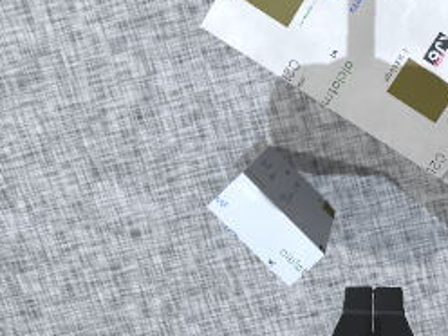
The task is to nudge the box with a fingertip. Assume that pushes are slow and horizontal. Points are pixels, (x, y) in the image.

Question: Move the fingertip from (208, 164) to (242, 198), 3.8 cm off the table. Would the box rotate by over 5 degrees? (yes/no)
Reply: yes
